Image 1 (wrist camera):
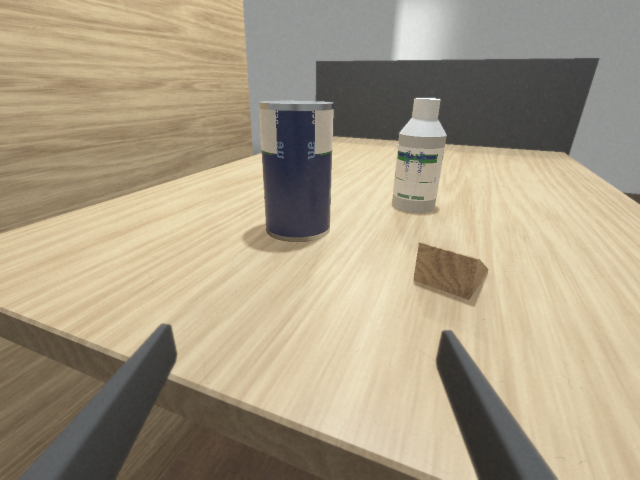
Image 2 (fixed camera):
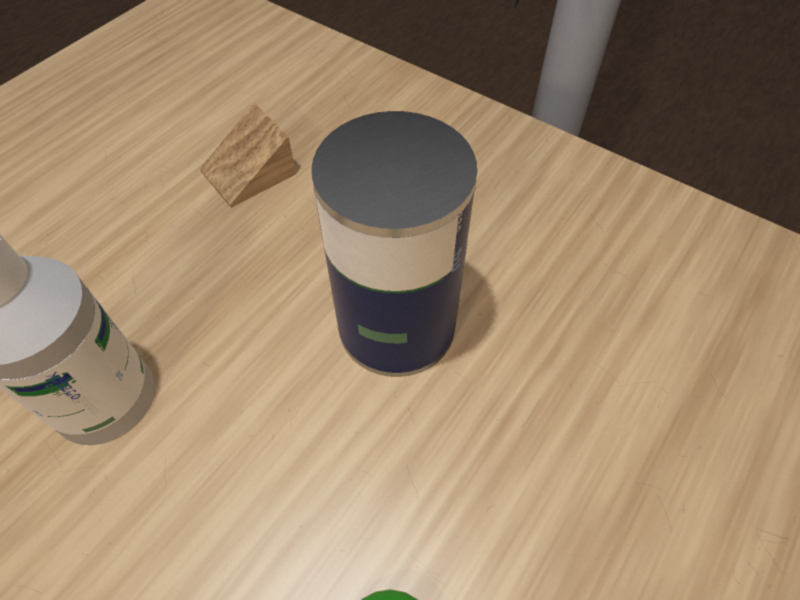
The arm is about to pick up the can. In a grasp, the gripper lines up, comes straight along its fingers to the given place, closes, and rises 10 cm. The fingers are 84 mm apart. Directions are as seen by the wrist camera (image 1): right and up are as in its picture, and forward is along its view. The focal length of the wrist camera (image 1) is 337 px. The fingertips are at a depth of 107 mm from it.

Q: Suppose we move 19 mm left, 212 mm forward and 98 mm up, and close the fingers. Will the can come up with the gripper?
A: Yes.

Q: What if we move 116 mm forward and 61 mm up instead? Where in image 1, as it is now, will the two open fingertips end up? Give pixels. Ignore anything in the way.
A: [249, 195] and [376, 198]

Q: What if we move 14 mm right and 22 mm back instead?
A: [192, 365] and [524, 373]

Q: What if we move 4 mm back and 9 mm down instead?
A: [169, 372] and [442, 379]

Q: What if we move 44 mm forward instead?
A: [216, 311] and [404, 315]

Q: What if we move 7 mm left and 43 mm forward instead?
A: [201, 311] and [389, 315]

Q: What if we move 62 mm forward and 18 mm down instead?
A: [227, 339] and [394, 343]

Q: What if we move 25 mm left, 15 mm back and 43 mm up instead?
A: [57, 200] and [364, 206]

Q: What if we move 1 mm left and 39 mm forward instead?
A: [210, 313] and [404, 317]
